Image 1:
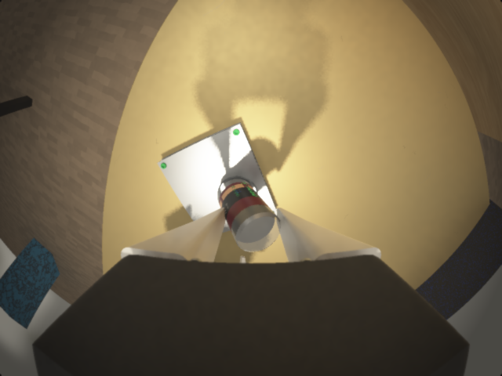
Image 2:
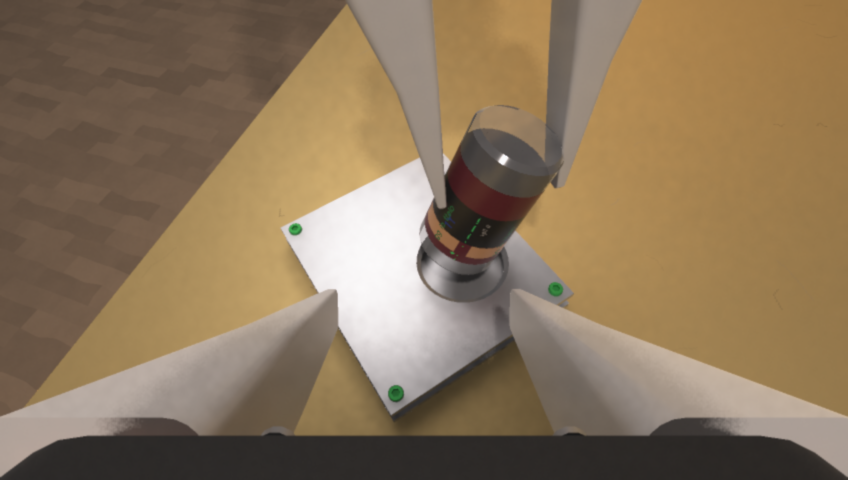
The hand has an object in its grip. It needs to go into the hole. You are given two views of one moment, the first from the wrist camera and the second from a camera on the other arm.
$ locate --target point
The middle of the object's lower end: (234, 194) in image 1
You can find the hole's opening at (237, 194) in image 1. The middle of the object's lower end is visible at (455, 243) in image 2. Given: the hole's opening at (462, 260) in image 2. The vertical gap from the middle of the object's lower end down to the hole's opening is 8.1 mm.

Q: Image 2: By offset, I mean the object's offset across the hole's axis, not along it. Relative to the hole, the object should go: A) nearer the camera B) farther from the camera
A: A

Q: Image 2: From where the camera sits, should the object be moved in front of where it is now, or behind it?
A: in front

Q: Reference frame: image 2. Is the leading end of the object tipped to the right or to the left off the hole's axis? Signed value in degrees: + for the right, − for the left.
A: -20

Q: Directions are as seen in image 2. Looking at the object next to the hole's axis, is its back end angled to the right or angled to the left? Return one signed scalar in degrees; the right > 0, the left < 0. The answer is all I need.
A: +20

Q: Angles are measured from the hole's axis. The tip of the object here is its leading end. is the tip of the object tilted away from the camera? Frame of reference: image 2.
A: no

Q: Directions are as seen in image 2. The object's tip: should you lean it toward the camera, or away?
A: away

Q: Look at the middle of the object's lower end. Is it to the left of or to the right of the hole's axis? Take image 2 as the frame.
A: Left
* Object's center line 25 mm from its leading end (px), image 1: (243, 208)
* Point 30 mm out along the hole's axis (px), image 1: (235, 212)
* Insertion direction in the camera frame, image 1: [0.00, -0.47, 0.88]
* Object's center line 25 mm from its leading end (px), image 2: (478, 206)
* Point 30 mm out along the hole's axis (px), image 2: (464, 221)
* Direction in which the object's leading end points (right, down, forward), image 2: [-0.31, 0.60, 0.74]
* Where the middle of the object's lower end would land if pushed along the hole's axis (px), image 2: (455, 253)
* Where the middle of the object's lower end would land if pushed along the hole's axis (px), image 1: (235, 190)
